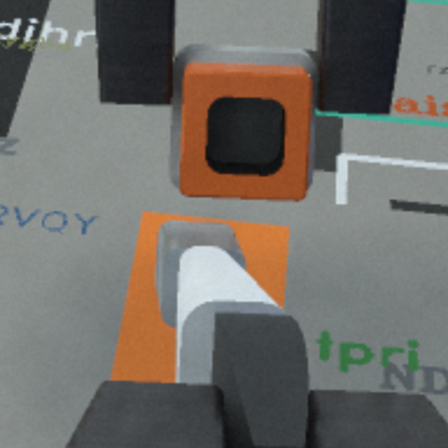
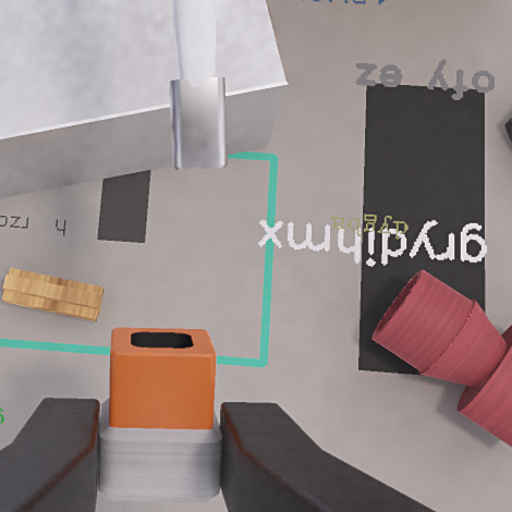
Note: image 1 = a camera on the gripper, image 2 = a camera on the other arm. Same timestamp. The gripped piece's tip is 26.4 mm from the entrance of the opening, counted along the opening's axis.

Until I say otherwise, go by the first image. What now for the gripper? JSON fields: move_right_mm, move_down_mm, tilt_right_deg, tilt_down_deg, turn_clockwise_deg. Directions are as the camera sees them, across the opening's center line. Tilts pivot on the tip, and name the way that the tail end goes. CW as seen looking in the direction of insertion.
{"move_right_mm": 6.2, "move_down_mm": -10.4, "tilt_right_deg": -4, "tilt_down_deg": -2, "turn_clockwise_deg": -1}

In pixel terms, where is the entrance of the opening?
(245,136)

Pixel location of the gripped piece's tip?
(194,258)

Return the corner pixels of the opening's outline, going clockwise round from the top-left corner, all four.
(208,95), (287,99), (283,176), (204,173)

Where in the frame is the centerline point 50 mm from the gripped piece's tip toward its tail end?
(234,393)

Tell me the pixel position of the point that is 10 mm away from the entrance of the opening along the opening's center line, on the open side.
(247,147)

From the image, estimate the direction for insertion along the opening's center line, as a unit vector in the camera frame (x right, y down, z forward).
[0.02, -0.13, 0.99]

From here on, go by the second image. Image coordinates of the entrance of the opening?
(161,339)

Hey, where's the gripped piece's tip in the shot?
(199,168)

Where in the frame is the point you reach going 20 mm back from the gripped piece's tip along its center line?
(195,40)

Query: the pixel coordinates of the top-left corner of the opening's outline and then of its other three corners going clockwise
(130,331), (190,332), (194,348), (130,347)

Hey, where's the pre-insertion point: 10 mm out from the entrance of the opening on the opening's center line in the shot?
(163,277)

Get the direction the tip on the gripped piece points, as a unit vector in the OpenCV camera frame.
[0.06, 0.98, 0.19]

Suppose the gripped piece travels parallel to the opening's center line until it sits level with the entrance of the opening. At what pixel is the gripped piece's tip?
(193,324)

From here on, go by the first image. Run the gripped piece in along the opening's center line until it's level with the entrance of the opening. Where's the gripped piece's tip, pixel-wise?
(195,217)
